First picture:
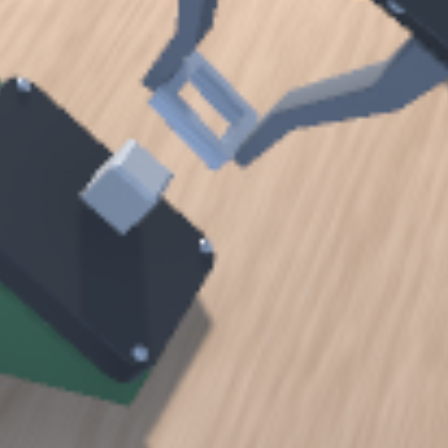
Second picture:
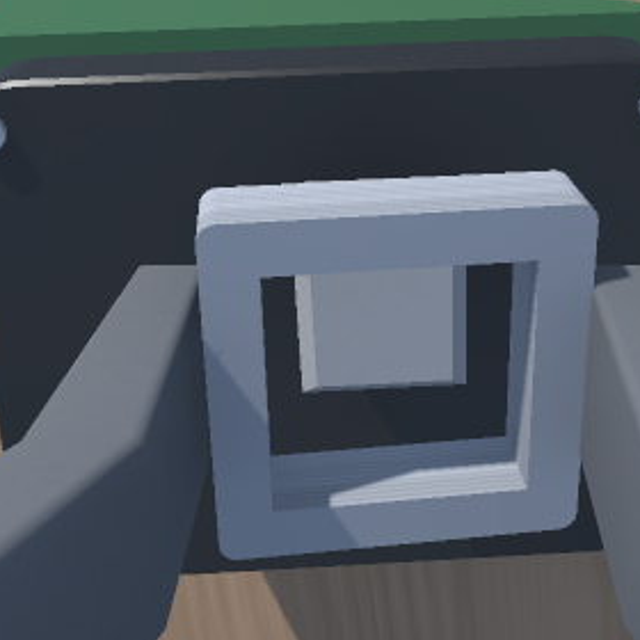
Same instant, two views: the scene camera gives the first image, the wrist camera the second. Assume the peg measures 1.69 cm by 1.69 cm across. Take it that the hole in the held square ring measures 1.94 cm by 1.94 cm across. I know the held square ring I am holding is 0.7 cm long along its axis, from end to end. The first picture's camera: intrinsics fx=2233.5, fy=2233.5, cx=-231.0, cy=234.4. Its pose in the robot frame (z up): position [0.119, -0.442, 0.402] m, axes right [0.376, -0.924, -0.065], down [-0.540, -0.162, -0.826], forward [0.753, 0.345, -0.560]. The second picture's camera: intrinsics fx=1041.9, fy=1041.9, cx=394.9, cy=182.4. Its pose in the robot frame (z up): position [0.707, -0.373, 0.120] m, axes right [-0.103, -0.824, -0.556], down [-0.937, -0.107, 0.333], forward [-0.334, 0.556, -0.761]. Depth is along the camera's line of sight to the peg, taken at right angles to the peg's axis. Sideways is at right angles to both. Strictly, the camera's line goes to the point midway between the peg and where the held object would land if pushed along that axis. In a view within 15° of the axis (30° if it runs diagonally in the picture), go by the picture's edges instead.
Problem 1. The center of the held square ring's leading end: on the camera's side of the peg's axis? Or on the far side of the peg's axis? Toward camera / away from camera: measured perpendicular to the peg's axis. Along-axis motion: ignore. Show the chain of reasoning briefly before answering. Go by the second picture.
The second picture: leading end at x=389, y=342, peg at x=383, y=324
The first picture: leading end at x=196, y=116, peg at x=145, y=168
Let g be the gap along the axis, d the offset away from the second picture's camera, and s the offset to the right in the second picture
s ≈ 0.4 mm
In the second picture it looks 1.4 mm out along the axis: 0.51 g + 0.86 d = 1.4
In the first picture it looks 20.7 mm out along the axis: 0.81 g - 0.58 d + 0.11 s = 20.7
Solving: g = 18.7 mm, d = -9.5 mm
So: Camera's side
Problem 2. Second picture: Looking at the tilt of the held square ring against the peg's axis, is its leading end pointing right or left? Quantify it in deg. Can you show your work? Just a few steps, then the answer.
Leading end at x=389, y=342
10 mm back along its center line: x=408, y=414
If it were straight, that would be at x=396, y=417
The difference has a component of 12.2 px right
At about 14.4 px/mm, that's 12.2 / 14.4 = 0.8 mm
Its back end leans asin(0.8 / 10) = 5° that way, so its leading end points left
So: Left, 5°
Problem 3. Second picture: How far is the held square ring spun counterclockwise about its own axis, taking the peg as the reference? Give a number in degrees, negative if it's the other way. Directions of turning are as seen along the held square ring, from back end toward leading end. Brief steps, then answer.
Across its leading end, its midline runs from x=210, y=354 to x=560, y=329
Matched to the peg, that would run from x=211, y=358 to x=560, y=326
So it's rolled about 1° clockwise
So: -1
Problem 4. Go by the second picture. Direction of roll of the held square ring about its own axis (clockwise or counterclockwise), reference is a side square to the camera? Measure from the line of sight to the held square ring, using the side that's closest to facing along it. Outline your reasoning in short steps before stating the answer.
Across its leading end, its midline runs from x=210, y=354 to x=560, y=329
Square to the camera, that would run from x=217, y=387 to x=558, y=297
So it's rolled about 12° clockwise
So: Clockwise
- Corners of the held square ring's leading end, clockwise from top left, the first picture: x=179, y=60, x=243, y=128, x=213, y=173, x=146, y=103
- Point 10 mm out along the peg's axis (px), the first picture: x=166, y=149
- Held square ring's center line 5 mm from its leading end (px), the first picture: x=208, y=106
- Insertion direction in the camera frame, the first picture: [-0.48, 0.53, 0.70]
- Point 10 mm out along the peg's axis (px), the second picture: x=387, y=381
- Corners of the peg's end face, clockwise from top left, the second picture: x=309, y=265, x=452, y=258, x=452, y=380, x=317, y=387
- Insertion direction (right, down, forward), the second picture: [-0.05, -0.38, 0.92]
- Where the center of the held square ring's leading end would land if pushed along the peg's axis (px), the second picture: x=380, y=238
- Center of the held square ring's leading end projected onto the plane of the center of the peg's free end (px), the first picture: x=156, y=152
